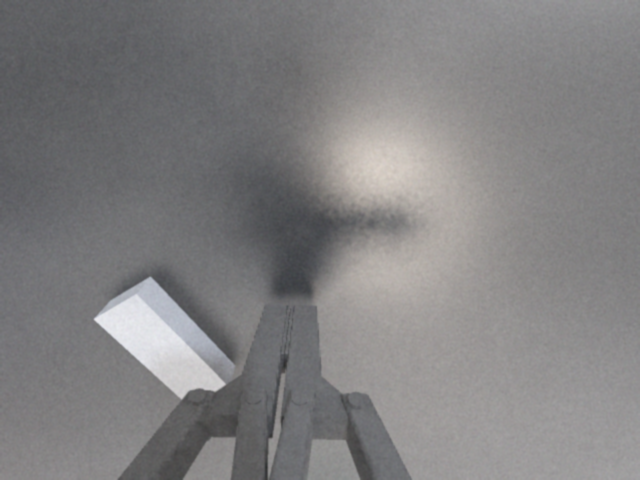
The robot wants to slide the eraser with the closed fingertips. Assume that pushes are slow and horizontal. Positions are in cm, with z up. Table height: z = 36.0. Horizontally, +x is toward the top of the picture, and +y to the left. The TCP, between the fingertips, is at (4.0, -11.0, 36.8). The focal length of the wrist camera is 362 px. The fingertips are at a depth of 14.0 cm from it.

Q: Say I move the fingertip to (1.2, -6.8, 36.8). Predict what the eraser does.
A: It slides, and turns clockwise by about 35° (seen from above).

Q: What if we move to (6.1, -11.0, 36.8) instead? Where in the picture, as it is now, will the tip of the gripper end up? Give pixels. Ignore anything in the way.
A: (289, 268)

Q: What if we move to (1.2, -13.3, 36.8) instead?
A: (349, 368)

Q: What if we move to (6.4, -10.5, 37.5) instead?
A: (274, 270)

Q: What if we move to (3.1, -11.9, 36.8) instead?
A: (315, 334)
